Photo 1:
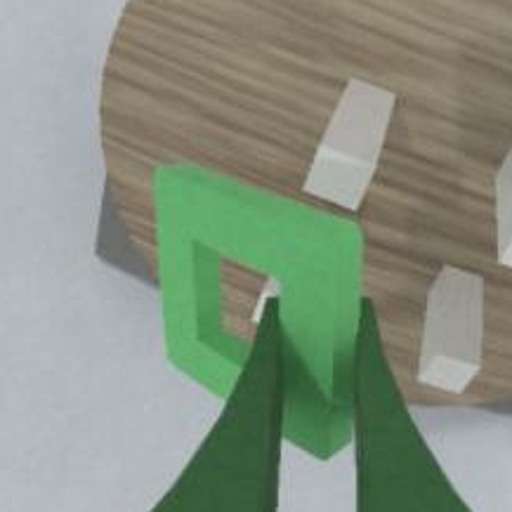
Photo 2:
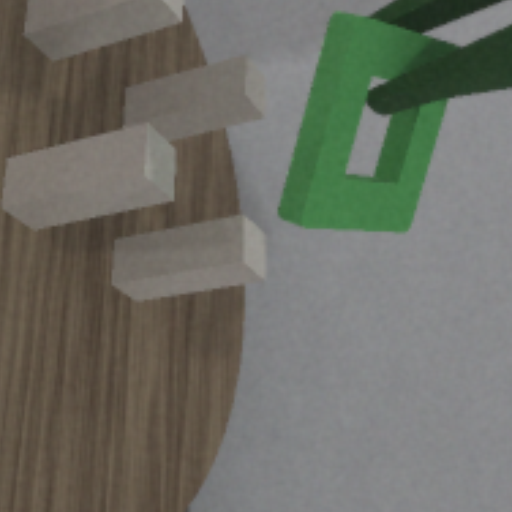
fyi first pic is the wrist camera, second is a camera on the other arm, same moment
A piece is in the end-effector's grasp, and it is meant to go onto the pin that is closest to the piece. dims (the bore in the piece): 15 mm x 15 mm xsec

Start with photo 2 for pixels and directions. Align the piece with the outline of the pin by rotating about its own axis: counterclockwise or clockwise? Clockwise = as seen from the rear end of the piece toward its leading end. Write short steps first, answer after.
Across its leading end, its midline runs from (333, 221) to (388, 26)
Matched to the pin, that would run from (313, 212) to (406, 40)
So it's rolled about 23° counterclockwise
Answer: Clockwise

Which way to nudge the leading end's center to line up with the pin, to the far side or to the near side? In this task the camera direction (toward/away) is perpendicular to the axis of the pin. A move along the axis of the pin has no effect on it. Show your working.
Photo 2: leading end at (360, 125), pin at (160, 161)
Photo 1: leading end at (261, 302), pin at (338, 178)
Let g be the gap along the axis, d the offset away from photo 2's camera, and s the offset downward in photo 2
s ≈ 1.5 mm
In photo 2 it looks 30.3 mm out along the axis: 0.89 g + 0.45 d = 30.3
In photo 1 it looks -3.4 mm across the axis (right is positive): 0.51 d - 0.86 s = -3.4
Solving: g = 36.1 mm, d = -4.1 mm
Answer: Far side

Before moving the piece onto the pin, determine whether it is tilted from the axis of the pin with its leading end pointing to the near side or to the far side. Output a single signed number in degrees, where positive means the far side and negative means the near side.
20

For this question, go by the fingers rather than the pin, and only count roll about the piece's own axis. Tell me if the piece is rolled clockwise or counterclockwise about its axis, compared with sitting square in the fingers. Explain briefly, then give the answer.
Across its leading end, its midline runs from (333, 221) to (388, 26)
Square in the fingers, that would run from (335, 221) to (386, 25)
So it's rolled about 2° clockwise
Answer: Clockwise

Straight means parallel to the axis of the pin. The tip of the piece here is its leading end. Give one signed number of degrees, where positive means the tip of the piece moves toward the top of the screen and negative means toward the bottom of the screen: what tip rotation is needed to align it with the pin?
-25
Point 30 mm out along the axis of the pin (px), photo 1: (293, 295)
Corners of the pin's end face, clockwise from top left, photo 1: (319, 144), (376, 166), (356, 210), (302, 189)
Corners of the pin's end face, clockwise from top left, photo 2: (147, 122), (176, 149), (173, 200), (144, 175)
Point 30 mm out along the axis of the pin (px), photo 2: (329, 122)
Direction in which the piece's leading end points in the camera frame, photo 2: [-0.66, -0.28, 0.69]
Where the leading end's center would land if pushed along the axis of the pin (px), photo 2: (151, 173)
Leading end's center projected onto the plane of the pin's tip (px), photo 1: (324, 158)

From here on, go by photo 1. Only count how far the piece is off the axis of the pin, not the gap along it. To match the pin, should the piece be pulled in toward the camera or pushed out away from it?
Pushed out

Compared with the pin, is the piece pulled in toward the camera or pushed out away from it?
Pulled in
